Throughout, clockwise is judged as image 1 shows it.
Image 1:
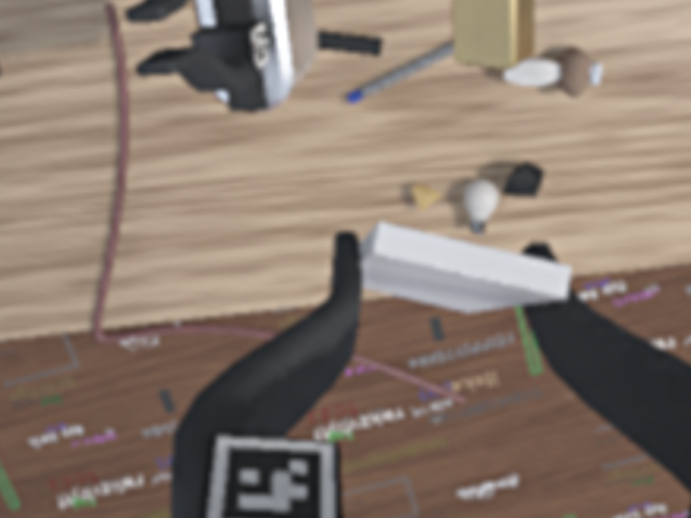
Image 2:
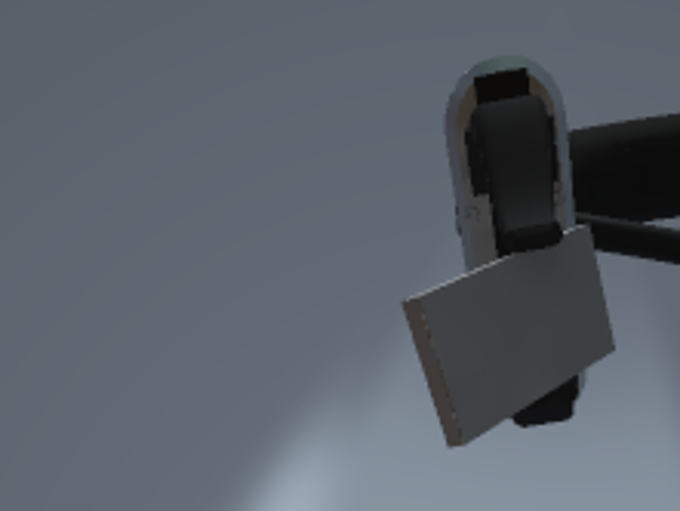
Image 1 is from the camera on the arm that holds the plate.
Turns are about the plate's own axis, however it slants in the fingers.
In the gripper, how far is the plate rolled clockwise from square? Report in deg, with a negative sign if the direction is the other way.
+10.0
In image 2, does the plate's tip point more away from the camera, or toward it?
toward
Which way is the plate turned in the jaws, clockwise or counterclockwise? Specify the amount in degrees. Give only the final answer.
clockwise, 10.0 degrees
